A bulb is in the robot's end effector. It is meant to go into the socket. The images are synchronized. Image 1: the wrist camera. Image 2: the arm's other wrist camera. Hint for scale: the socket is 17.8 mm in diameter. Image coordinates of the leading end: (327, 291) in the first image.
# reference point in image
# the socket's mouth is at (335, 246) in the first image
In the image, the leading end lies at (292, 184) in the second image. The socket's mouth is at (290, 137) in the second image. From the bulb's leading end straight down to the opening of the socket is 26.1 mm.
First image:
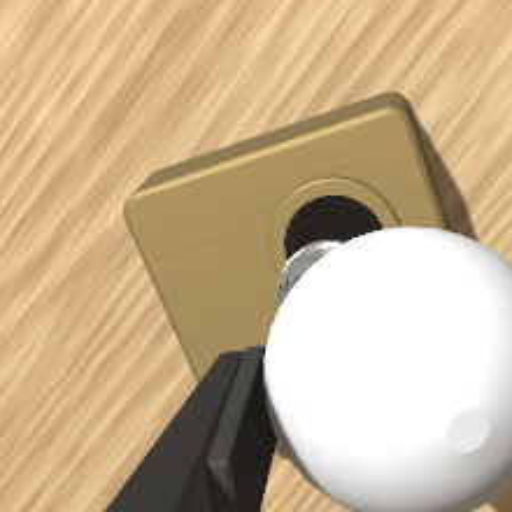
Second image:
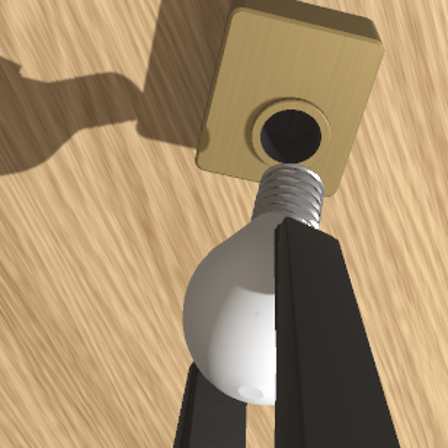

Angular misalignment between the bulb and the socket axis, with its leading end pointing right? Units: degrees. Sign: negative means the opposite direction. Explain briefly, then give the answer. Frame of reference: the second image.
Leading end at (292, 184)
50 mm back along its center line: (256, 362)
If it were straight, that would be at (301, 317)
The difference has a component of 48.2 px left
At about 4.98 px/mm, that's 48.2 / 4.98 = 9.7 mm
Its rear end leans asin(9.7 / 50) = 11° that way, so its leading end points right
So: 11

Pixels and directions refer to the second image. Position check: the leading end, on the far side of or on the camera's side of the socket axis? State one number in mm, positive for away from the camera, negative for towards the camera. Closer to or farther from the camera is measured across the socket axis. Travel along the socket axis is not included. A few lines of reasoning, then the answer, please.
The second image: leading end at (292, 184), socket at (290, 137)
The first image: leading end at (327, 291), socket at (335, 246)
Let g be the gap along the axis, d the offset away from the second image's camera, and s the offset to the right in the second image
s ≈ -0.2 mm
In the second image it looks 12.0 mm out along the axis: 0.46 g + 0.89 d = 12.0
In the first image it looks 7.1 mm out along the axis: 0.27 g - 0.74 d - 0.61 s = 7.1
Solving: g = 26.0 mm, d = 0.1 mm
So: 0.1

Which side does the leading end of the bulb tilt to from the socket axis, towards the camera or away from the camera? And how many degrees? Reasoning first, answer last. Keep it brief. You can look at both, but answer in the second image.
If it were straight, the bulb would be seen about 31° from end-on
It's seen about 48° from end-on
Its rear end leans 48 - 31 = 17° away from the camera, so its leading end points towards the camera
So: 17 degrees towards
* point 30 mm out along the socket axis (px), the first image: (323, 298)
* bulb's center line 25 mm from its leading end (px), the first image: (378, 342)
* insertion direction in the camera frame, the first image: [-0.03, -0.40, 0.92]
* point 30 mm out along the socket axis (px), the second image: (294, 191)
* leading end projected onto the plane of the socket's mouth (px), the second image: (290, 137)
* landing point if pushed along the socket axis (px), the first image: (336, 246)

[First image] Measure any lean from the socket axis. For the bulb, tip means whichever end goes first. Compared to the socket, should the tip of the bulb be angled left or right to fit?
Right.

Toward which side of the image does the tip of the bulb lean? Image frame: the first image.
Left

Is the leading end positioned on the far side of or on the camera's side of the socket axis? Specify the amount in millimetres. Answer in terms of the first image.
0.1 mm to the far side
